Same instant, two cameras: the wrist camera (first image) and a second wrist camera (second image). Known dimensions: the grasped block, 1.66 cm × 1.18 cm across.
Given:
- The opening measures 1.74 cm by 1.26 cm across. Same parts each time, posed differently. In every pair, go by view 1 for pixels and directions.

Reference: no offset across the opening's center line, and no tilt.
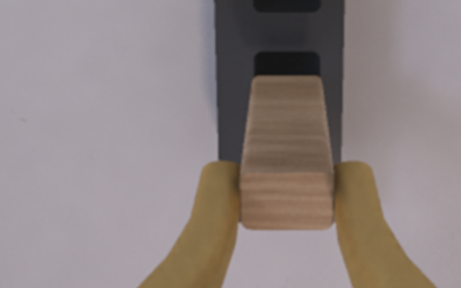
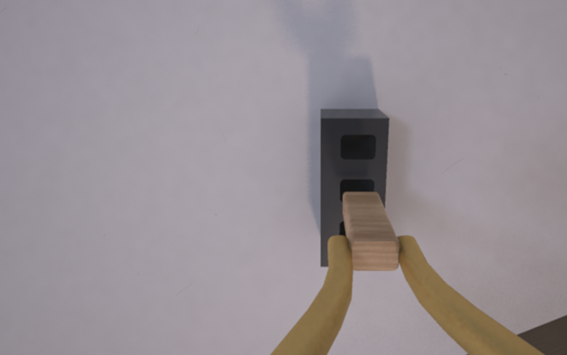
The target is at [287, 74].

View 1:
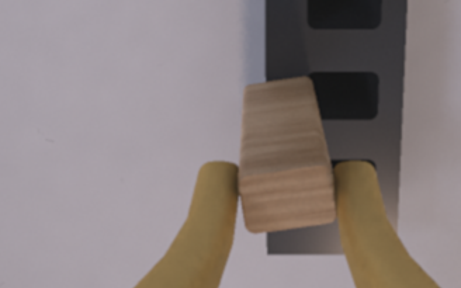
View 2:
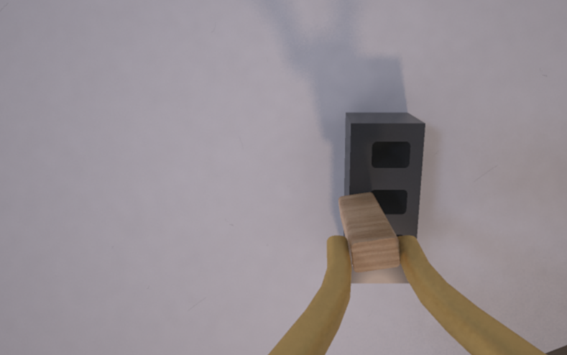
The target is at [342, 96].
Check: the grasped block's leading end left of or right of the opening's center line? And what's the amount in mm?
Left, 15.1 mm
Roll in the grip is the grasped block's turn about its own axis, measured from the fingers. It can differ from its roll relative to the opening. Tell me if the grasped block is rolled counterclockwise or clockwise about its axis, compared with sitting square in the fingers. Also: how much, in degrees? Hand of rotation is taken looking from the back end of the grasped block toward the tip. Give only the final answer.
Counterclockwise, 8°
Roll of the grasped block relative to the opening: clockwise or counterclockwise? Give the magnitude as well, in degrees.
Counterclockwise, 8°
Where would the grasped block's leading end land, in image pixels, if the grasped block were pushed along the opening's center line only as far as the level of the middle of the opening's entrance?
[280, 100]
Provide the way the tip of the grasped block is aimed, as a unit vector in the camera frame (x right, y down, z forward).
[-0.04, -0.21, 0.98]

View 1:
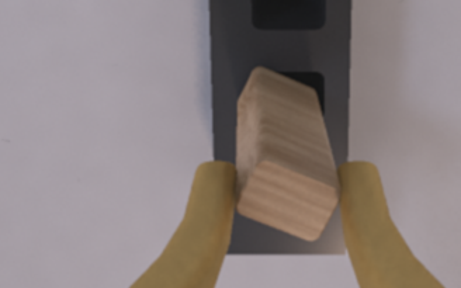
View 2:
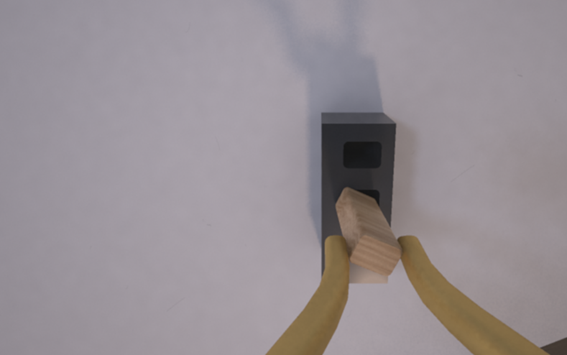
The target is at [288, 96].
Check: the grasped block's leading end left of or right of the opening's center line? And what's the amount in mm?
Left, 2.8 mm
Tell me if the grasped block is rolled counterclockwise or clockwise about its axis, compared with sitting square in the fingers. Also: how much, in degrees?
Clockwise, 26°
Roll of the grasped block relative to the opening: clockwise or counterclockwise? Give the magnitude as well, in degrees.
Clockwise, 26°
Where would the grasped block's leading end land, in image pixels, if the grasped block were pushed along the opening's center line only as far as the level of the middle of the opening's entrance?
[277, 96]
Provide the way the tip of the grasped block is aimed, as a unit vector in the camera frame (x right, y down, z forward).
[-0.06, -0.25, 0.97]

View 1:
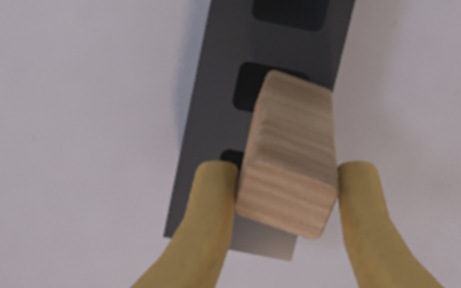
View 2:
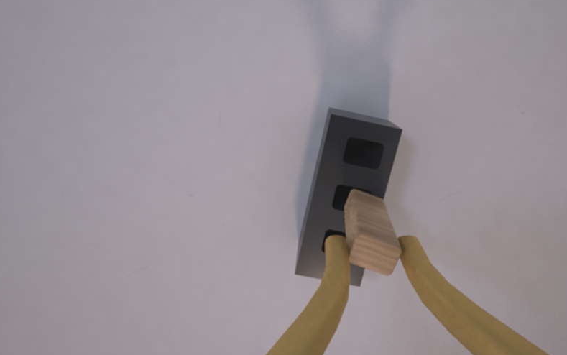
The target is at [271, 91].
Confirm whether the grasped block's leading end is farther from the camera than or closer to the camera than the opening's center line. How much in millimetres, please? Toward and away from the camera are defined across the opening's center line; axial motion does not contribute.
Farther, 1.7 mm
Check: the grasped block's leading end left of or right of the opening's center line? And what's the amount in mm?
Right, 5.5 mm
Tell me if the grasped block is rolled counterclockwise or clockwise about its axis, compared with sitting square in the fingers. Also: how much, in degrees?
Clockwise, 20°
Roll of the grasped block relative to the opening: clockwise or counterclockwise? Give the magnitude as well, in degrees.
Clockwise, 8°
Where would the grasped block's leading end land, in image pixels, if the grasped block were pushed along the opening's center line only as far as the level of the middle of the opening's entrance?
[293, 97]
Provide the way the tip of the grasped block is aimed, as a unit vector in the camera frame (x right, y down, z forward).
[0.04, -0.23, 0.97]

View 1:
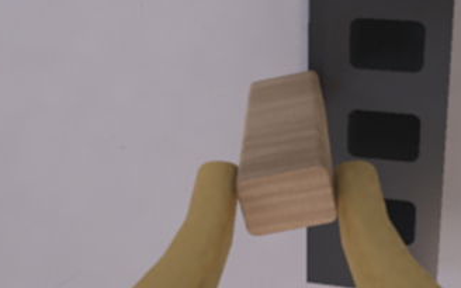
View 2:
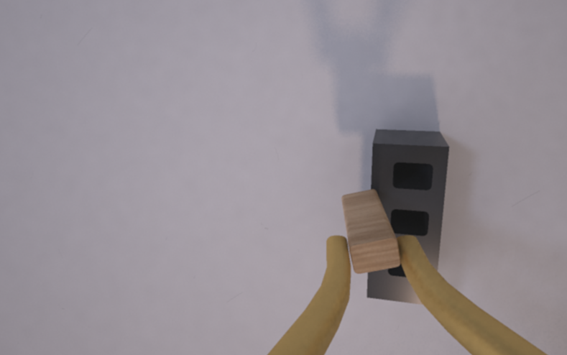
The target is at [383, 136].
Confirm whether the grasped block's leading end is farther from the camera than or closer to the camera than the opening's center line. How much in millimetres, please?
Closer, 3.2 mm
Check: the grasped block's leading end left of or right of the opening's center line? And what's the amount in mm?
Left, 24.5 mm
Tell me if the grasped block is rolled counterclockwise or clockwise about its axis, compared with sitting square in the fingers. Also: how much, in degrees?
Counterclockwise, 12°
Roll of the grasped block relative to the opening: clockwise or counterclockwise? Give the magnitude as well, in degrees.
Counterclockwise, 12°
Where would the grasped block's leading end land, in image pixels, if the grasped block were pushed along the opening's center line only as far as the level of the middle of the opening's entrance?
[290, 92]
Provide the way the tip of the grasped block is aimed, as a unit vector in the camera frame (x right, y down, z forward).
[0.00, -0.25, 0.97]

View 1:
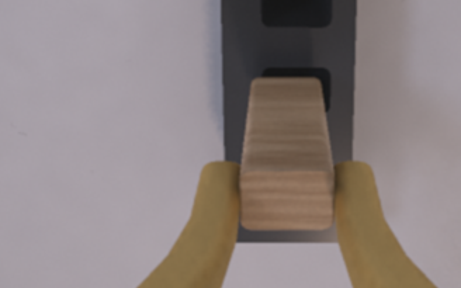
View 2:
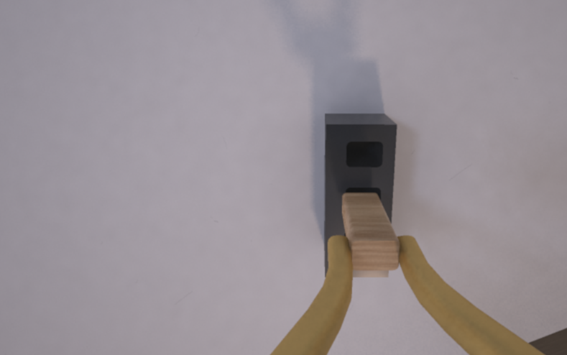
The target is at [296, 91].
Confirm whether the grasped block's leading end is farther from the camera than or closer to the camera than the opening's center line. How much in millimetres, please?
Closer, 1.3 mm
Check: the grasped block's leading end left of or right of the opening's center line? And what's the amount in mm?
Left, 2.5 mm
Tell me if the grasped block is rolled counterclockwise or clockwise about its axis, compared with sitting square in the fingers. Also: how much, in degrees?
0°
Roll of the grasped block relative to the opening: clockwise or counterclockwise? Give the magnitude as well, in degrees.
0°
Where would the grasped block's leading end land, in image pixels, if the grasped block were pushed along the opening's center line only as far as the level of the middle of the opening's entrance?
[286, 86]
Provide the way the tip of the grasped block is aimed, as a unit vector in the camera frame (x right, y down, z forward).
[-0.01, -0.23, 0.97]
